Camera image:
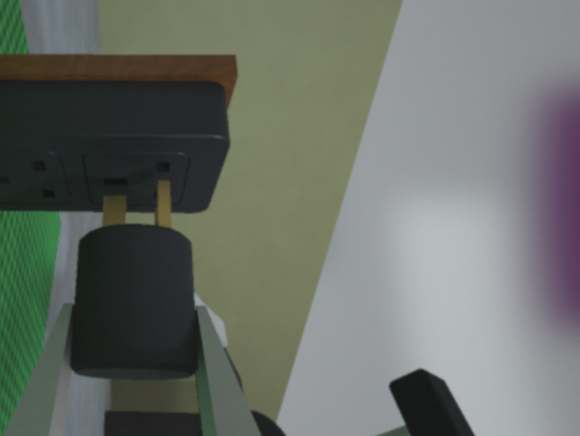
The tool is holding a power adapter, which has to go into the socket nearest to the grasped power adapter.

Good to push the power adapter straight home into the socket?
Yes. It's lined up and straight, so guide it straight in.
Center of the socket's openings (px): (135, 181)
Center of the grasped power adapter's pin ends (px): (135, 197)
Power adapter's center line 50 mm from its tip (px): (133, 340)
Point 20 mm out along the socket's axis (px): (135, 232)
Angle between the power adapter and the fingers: 32 degrees
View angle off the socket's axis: 62 degrees
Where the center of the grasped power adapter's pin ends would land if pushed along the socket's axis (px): (135, 182)
